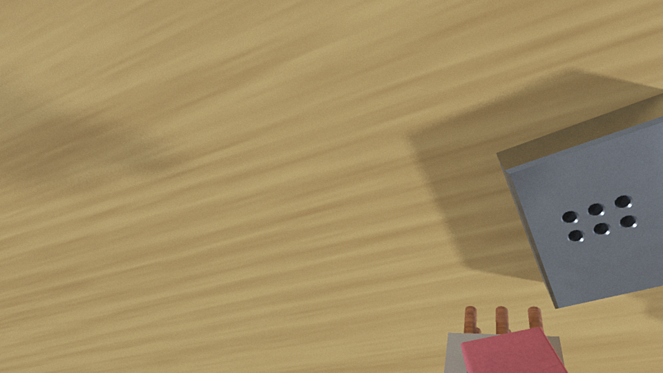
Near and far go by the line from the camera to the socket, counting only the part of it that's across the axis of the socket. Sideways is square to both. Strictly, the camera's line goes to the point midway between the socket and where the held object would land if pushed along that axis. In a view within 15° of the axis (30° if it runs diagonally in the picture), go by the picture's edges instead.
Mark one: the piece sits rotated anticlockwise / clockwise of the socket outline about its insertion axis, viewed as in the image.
clockwise
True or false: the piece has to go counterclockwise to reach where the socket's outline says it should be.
True.
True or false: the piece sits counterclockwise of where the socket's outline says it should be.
False.
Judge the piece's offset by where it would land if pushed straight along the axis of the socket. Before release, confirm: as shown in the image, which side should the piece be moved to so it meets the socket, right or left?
Right
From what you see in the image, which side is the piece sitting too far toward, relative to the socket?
The left
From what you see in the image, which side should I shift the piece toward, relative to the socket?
The right
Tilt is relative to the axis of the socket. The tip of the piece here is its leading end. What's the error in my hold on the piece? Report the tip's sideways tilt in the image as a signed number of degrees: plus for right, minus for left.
9°
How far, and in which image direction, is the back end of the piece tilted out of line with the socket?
9° to the left
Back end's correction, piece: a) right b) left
a
